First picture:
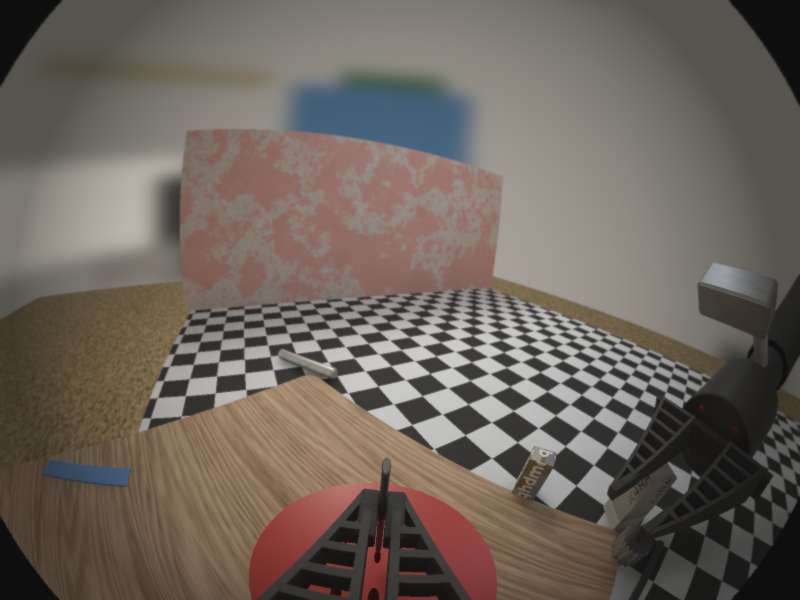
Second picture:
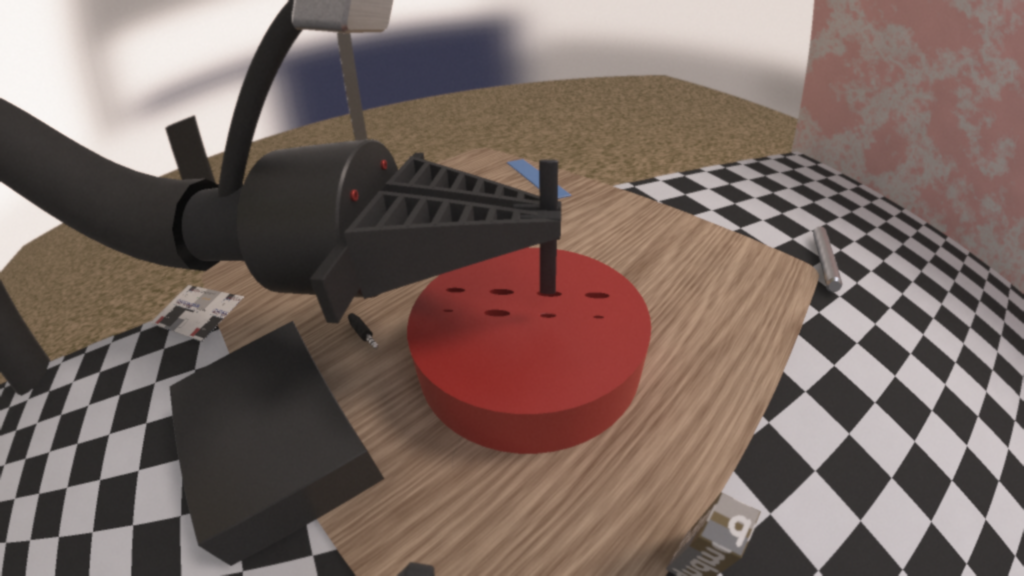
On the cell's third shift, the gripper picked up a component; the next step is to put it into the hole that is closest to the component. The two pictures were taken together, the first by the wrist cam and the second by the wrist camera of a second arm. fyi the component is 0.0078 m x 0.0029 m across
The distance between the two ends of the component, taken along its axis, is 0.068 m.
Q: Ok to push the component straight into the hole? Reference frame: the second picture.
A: Yes. It's lined up and straight, so slide it straight in.
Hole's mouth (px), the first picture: x=377, y=556
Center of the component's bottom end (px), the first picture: x=378, y=547
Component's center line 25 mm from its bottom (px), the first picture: x=380, y=525
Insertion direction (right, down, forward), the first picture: [-0.07, 0.96, 0.28]
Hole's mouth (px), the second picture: x=547, y=315
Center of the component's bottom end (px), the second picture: x=547, y=292
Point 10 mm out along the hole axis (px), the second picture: x=547, y=300
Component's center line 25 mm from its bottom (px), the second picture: x=548, y=249
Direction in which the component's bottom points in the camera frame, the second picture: [0.04, 0.79, 0.61]
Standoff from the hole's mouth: 14.5 mm
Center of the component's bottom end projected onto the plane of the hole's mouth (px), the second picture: x=547, y=315
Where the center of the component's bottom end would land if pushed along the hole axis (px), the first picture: x=377, y=556
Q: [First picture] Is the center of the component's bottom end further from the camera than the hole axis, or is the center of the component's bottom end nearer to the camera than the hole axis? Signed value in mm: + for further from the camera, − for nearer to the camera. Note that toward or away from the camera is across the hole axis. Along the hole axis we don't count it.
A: -0.1
